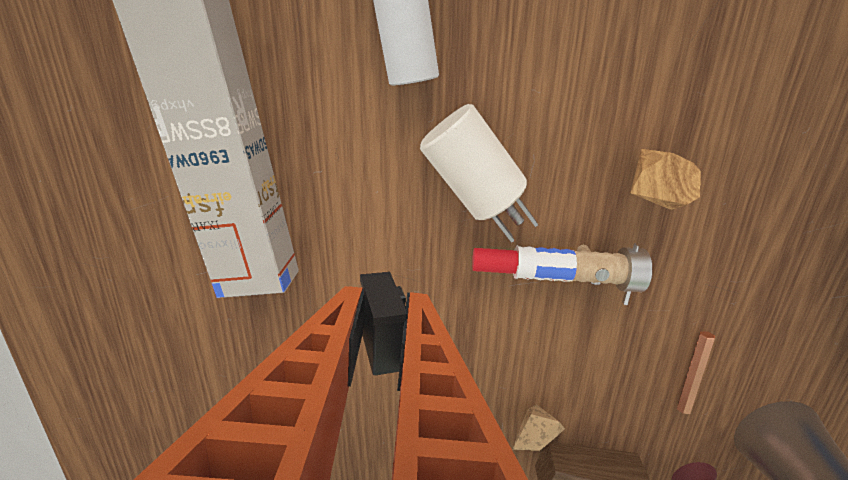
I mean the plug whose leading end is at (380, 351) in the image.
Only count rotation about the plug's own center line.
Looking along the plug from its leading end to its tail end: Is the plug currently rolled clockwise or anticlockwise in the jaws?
Clockwise
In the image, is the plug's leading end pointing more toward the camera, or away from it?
Away
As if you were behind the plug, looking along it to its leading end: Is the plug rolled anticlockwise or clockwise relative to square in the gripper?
Anticlockwise
